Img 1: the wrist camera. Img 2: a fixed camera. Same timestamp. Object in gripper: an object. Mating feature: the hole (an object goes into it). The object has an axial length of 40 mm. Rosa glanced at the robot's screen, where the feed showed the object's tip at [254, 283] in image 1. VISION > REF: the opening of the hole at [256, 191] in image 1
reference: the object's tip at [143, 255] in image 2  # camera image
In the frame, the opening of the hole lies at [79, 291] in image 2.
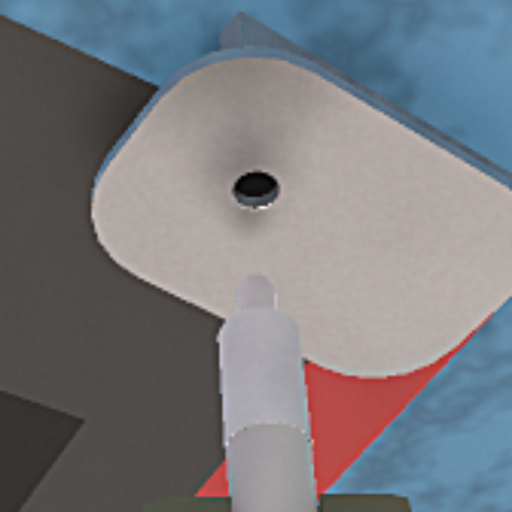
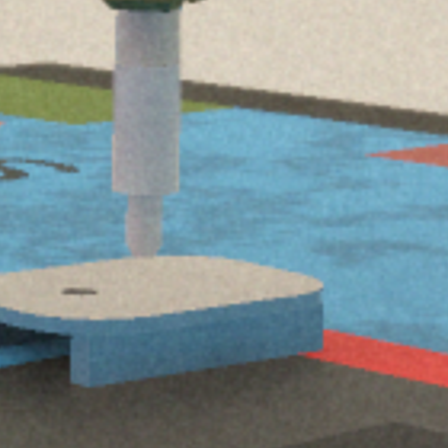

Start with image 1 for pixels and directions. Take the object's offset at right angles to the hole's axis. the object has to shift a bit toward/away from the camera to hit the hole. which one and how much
toward, 7.3 mm
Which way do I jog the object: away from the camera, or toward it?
toward
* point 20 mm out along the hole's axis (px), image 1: [269, 340]
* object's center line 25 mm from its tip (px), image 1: [271, 484]
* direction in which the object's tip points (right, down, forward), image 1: [-0.04, -0.74, 0.67]
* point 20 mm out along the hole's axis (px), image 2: [82, 111]
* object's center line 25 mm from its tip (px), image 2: [148, 28]
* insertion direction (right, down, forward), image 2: [-0.01, 1.00, 0.06]
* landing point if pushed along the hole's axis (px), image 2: [143, 296]
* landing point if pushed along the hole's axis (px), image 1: [252, 252]
